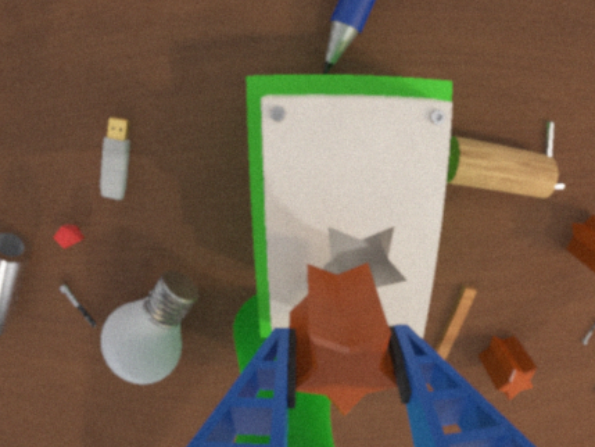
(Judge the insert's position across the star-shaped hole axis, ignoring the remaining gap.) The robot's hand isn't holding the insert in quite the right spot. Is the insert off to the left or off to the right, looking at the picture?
It's off to the left.

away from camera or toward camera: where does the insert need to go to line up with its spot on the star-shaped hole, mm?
toward camera, 5.0 mm

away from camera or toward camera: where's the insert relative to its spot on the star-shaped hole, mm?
away from camera, 5.0 mm
